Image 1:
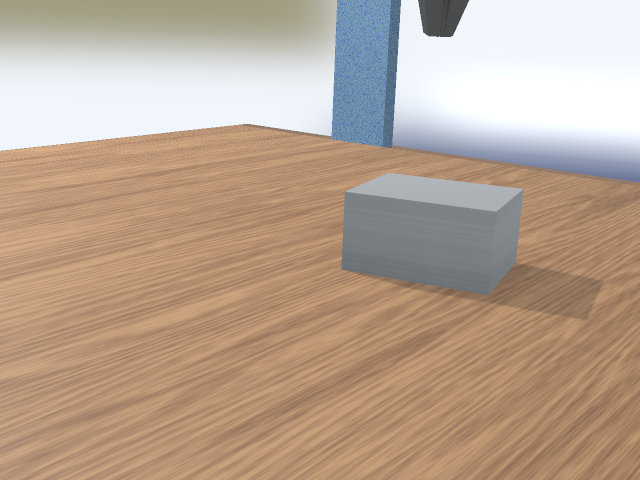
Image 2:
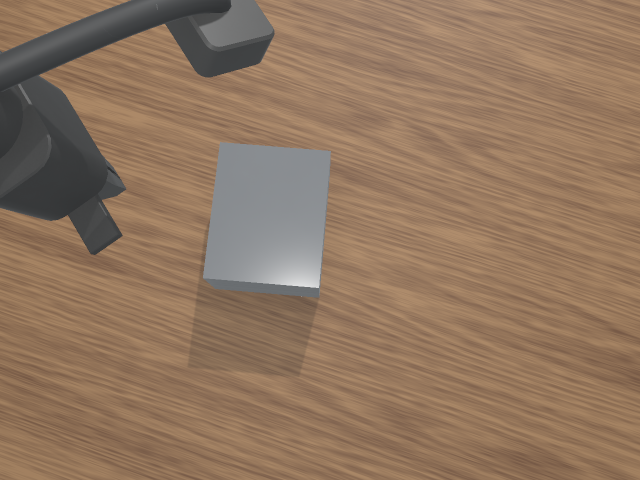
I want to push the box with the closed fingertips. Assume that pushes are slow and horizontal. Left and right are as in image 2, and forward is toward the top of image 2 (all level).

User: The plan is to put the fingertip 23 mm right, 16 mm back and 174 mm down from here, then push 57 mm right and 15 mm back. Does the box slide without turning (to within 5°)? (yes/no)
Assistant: no
